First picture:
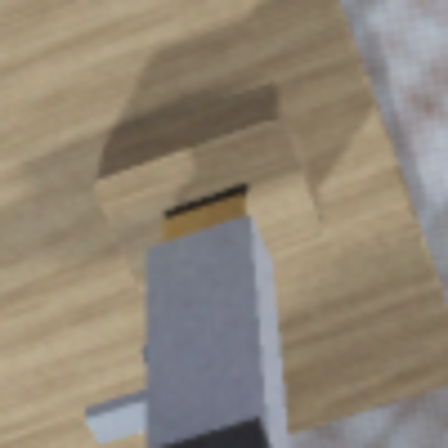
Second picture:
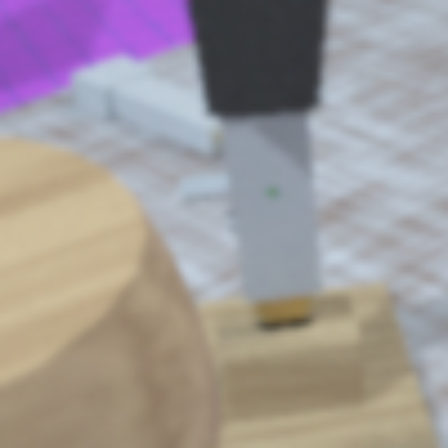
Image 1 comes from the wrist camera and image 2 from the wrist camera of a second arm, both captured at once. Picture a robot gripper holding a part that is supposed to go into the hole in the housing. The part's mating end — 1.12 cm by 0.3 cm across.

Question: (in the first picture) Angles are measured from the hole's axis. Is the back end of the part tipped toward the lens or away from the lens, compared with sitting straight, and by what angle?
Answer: Away from the lens, 13°

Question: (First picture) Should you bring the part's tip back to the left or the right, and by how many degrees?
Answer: The right, 4°

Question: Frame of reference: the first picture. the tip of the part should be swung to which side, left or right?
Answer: right

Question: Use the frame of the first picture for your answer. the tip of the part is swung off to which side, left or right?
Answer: left
